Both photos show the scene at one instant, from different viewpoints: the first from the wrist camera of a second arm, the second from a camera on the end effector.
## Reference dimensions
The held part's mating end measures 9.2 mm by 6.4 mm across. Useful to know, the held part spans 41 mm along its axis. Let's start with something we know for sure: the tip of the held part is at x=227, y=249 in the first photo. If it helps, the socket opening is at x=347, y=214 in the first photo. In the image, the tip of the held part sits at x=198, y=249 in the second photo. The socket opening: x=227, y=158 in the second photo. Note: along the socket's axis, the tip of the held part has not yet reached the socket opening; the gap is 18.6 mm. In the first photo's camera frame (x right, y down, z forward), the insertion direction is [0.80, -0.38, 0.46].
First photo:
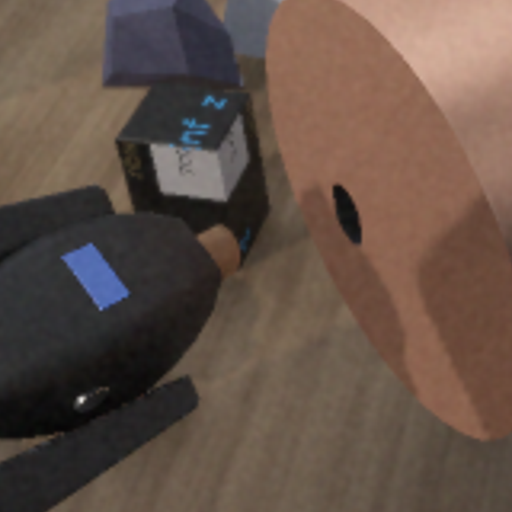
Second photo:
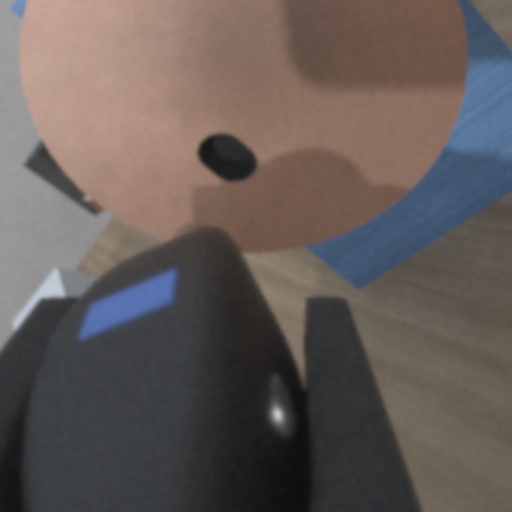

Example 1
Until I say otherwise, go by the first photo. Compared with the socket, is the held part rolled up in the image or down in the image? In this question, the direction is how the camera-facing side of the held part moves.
down
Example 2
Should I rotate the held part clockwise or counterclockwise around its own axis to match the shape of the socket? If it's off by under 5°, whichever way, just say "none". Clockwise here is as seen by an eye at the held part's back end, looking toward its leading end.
counterclockwise
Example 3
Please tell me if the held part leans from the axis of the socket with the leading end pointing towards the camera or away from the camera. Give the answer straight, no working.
away
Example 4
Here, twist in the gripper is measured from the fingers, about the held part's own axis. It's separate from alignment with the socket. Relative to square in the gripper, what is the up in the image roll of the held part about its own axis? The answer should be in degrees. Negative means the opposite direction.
23
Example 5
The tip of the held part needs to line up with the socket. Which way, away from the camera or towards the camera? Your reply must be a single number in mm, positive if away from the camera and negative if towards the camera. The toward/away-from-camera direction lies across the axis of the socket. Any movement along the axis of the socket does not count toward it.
-2
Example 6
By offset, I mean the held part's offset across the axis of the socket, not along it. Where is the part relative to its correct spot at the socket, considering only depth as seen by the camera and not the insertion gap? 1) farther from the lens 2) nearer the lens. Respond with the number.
1
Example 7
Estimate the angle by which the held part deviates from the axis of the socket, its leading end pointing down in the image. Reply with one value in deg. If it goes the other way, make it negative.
-2
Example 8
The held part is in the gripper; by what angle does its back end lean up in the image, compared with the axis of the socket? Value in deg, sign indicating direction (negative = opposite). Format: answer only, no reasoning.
-2
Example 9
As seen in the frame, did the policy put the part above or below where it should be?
Above
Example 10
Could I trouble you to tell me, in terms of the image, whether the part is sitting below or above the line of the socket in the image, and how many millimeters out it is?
Above, 3 mm
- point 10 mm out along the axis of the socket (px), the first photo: x=289, y=241
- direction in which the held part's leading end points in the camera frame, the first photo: [0.70, -0.37, 0.61]
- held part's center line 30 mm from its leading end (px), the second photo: x=174, y=466
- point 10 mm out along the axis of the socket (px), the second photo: x=223, y=198
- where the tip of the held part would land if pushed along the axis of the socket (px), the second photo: x=210, y=165
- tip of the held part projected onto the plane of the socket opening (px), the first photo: x=336, y=198
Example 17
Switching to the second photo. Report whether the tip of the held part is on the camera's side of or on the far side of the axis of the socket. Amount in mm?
far side, 2 mm
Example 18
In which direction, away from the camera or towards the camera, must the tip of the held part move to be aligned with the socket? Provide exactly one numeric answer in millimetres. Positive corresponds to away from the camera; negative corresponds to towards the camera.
-2
